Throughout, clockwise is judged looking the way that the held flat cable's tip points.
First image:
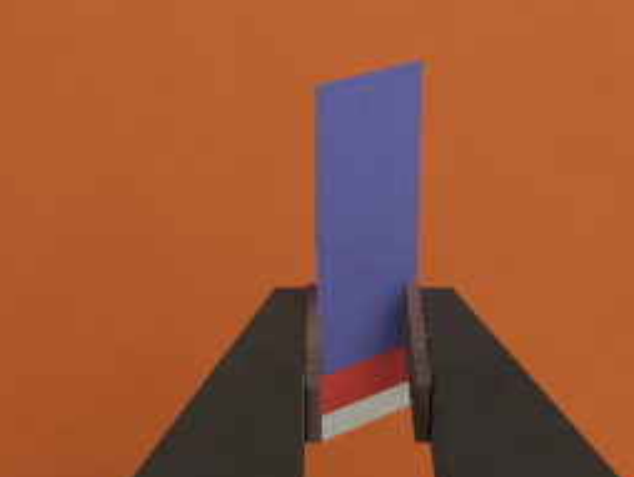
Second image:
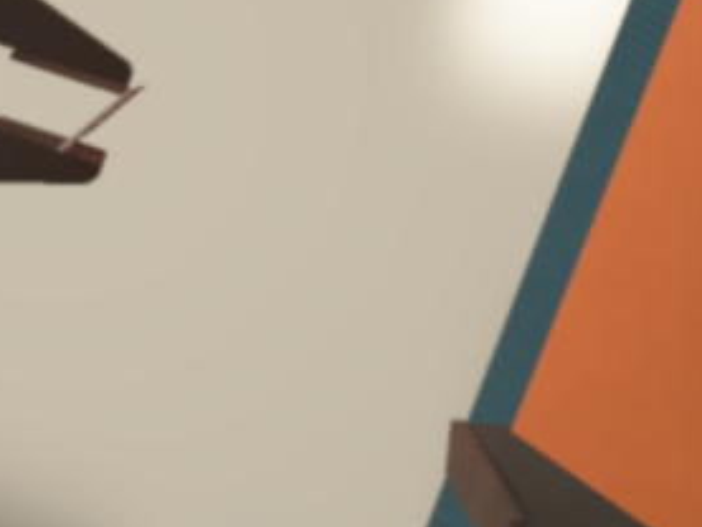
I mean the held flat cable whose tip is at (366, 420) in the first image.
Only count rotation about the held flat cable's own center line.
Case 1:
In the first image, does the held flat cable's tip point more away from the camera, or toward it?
away
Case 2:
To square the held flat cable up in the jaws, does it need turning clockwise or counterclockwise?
clockwise
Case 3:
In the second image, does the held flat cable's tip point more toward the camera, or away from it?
toward
